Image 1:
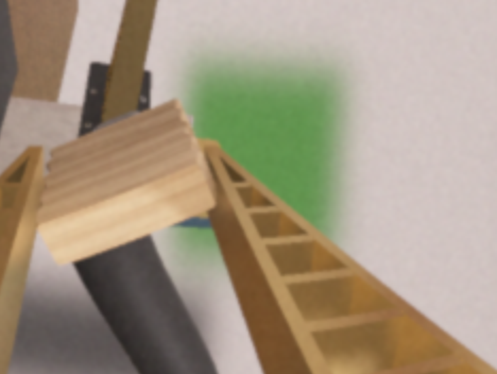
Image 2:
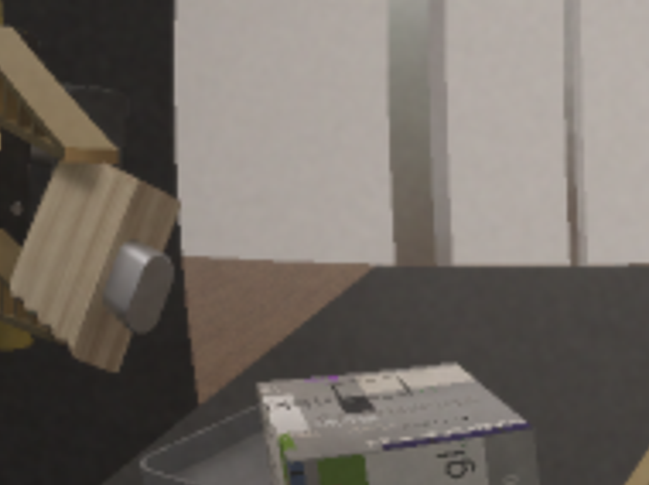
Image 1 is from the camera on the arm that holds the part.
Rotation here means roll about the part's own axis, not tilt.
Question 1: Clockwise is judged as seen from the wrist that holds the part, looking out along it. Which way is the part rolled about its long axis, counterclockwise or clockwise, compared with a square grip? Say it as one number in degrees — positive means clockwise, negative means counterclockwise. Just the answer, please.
-24.0

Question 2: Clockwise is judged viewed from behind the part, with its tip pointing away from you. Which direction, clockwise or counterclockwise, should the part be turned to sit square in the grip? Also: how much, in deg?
Clockwise, 24.0°
